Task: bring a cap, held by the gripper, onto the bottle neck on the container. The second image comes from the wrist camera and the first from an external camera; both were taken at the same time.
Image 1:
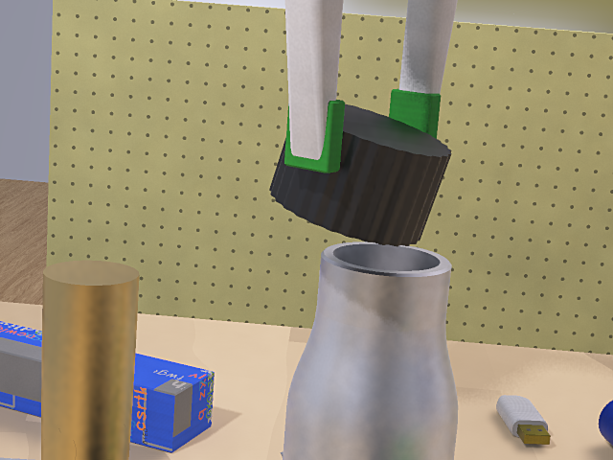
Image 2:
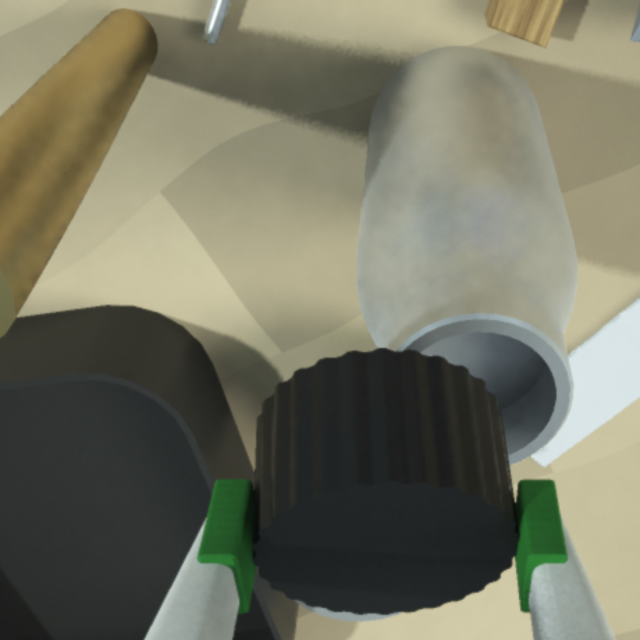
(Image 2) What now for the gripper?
Tilt the cap's back end 4 degrees to the left and 14 degrees nearer to the camera, pivoting on its leading end. Shift the cap 17.2 mm to the right and 4.2 mm further from the camera. Then push it straight on.
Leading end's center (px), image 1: [345, 212]
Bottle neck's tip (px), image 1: [386, 256]
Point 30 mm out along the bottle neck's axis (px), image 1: [396, 150]
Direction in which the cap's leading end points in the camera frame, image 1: [-0.30, 0.91, 0.28]
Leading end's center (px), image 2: [380, 433]
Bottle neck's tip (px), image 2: [475, 401]
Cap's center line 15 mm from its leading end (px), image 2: [384, 506]
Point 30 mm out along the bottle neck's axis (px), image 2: [484, 513]
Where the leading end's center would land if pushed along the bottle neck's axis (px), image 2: [382, 384]
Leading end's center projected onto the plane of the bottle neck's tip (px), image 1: [340, 264]
